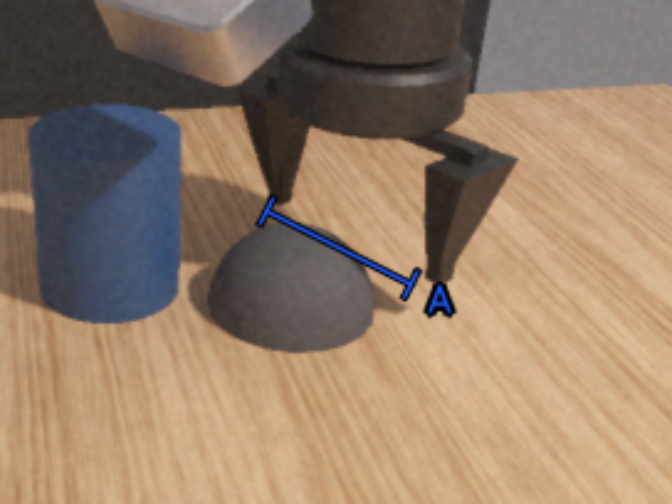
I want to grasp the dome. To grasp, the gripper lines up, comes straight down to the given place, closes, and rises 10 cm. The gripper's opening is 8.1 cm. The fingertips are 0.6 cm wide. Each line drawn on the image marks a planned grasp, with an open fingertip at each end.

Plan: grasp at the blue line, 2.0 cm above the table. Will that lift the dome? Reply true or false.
false
